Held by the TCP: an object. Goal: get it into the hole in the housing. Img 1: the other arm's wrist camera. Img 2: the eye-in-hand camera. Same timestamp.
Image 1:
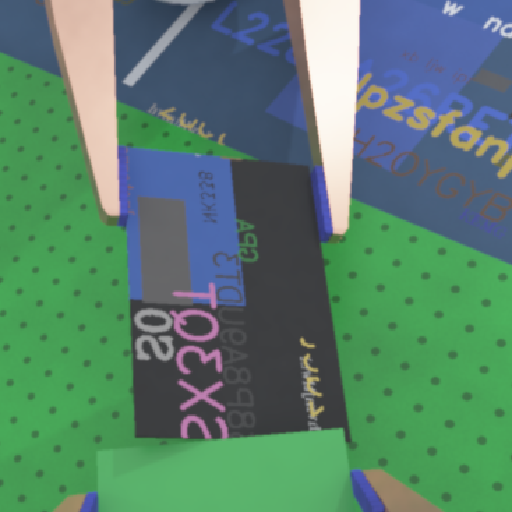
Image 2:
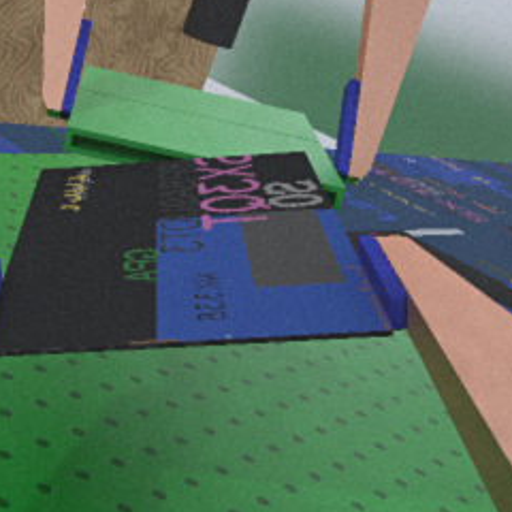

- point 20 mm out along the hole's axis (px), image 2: [208, 200]
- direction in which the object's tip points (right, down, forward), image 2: [0.07, -0.32, 0.95]
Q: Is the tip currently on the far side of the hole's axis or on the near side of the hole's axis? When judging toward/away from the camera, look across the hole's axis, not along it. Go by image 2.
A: near side
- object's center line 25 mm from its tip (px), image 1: [237, 348]
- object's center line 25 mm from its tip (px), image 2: [173, 199]
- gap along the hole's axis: 0 mm
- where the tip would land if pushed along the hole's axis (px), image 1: [246, 440]
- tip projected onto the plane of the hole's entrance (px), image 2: [171, 161]
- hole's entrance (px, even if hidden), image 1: [218, 443]
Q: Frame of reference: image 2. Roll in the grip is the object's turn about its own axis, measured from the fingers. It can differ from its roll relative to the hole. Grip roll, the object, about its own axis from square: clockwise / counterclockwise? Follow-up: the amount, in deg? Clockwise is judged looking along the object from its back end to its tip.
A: 0°
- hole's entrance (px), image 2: [203, 169]
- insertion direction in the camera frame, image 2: [0.07, -0.32, 0.94]
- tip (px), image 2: [171, 161]
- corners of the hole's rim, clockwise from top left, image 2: [72, 133], [337, 193], [333, 205], [69, 146]
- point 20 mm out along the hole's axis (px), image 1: [211, 369]
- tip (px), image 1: [246, 440]
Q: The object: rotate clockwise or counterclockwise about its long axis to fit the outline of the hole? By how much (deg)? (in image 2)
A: 17° clockwise
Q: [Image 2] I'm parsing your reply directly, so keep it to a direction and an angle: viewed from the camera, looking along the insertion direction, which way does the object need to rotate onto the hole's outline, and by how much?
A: clockwise 17°
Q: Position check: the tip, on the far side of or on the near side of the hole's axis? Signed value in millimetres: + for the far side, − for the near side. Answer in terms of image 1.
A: 0
